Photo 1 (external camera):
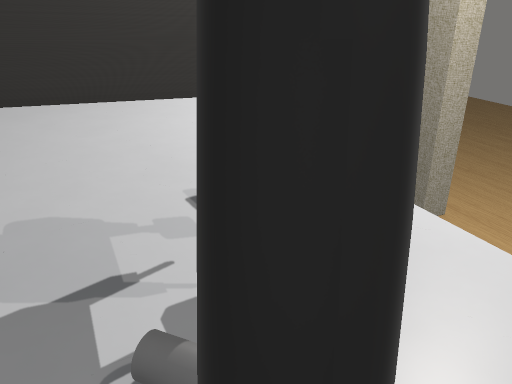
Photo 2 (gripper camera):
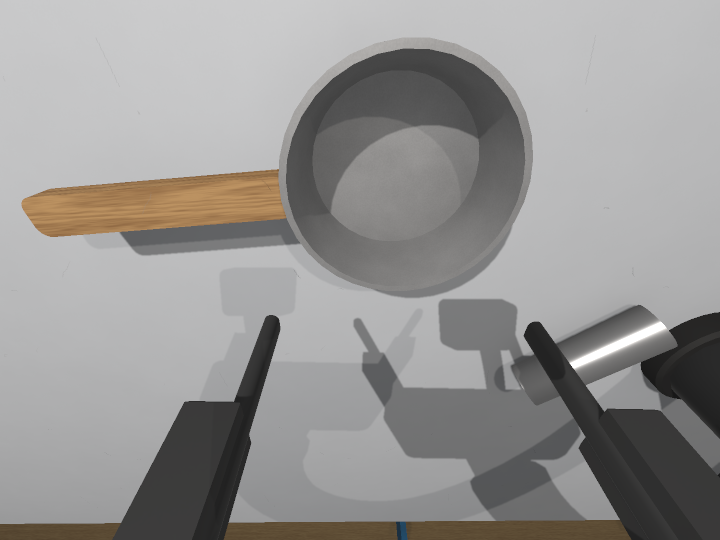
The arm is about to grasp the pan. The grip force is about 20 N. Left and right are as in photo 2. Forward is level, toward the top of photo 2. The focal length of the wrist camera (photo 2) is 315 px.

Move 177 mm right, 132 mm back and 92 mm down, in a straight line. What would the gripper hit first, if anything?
The solid steel rod

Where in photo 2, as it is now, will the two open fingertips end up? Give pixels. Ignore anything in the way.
(516, 363) and (632, 366)
